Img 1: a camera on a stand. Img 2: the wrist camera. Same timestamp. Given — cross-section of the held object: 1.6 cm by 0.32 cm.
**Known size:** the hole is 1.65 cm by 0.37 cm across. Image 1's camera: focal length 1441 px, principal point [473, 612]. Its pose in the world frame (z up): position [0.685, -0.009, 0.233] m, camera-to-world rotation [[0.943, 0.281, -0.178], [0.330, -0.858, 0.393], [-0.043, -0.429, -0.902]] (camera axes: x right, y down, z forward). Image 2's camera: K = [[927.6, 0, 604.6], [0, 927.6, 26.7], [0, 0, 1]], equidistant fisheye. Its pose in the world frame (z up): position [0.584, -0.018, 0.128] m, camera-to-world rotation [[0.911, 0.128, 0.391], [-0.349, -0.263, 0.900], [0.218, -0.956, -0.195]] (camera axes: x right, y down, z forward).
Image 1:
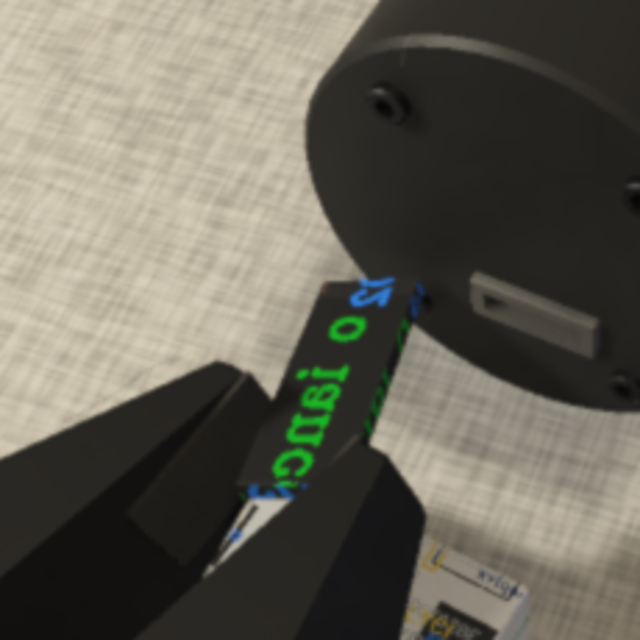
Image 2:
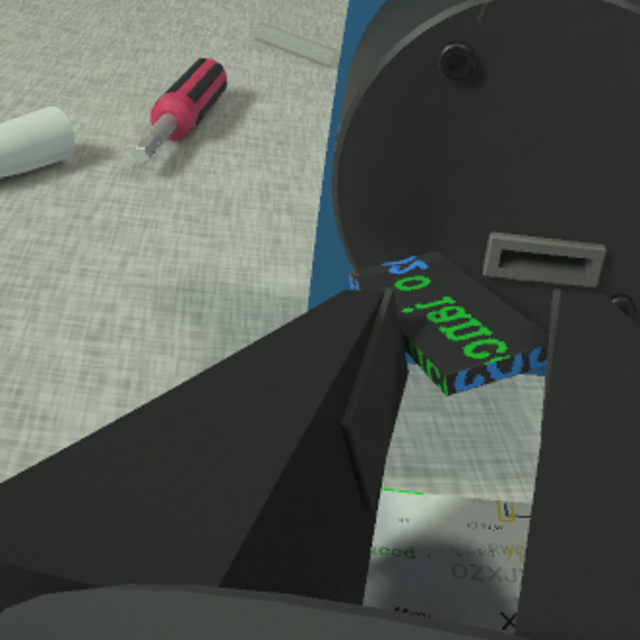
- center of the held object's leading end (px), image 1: [373, 286]
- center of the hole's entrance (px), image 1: [532, 320]
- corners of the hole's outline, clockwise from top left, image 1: [483, 293], [581, 332], [580, 347], [484, 308]
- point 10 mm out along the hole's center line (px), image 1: [501, 369]
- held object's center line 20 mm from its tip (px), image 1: [340, 371]
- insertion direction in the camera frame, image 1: [0.46, -0.81, 0.36]
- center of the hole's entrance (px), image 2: [545, 263]
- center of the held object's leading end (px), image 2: [394, 269]
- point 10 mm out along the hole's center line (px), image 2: [555, 291]
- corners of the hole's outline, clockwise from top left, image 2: [501, 249], [592, 259], [588, 276], [497, 267]
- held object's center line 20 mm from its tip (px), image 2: [434, 307]
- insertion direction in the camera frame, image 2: [-0.21, -0.24, 0.95]
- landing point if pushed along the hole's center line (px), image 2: [394, 261]
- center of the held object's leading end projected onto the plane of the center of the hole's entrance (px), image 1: [382, 273]
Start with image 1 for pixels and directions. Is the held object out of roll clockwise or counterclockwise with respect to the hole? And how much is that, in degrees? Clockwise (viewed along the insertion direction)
15° counterclockwise
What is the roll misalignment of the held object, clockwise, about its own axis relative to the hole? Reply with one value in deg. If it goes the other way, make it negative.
-15
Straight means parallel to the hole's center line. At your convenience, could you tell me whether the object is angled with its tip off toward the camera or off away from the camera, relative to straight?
Away
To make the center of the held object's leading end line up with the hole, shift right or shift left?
right
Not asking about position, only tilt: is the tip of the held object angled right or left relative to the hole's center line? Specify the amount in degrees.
9° left
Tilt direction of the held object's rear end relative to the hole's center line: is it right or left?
right
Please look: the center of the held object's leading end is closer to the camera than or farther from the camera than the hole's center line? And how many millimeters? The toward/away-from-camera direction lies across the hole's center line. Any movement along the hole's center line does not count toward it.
13 mm farther
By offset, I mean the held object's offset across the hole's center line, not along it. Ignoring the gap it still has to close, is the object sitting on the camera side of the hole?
No
